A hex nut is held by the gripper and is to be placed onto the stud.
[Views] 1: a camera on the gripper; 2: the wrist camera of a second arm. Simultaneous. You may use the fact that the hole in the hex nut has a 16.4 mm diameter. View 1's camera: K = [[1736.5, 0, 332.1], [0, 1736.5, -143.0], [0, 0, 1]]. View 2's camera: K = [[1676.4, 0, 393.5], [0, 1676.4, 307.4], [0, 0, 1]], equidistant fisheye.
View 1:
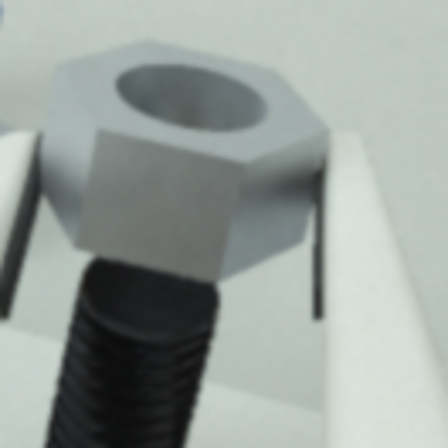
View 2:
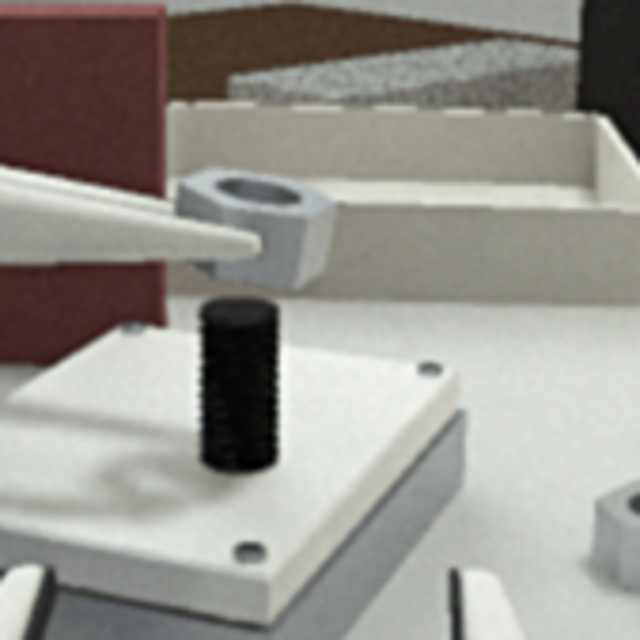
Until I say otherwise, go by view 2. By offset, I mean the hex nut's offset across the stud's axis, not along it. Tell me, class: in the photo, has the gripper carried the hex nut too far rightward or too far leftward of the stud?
It has carried it too far rightward.
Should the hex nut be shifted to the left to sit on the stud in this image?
Yes
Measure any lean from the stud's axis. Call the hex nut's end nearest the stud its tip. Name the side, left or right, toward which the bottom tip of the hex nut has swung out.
left
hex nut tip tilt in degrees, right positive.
-9.2
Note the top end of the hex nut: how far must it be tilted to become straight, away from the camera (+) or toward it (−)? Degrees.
1.8°
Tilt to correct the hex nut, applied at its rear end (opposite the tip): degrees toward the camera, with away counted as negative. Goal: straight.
-1.8°
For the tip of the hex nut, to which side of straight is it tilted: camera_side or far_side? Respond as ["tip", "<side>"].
["tip", "far_side"]
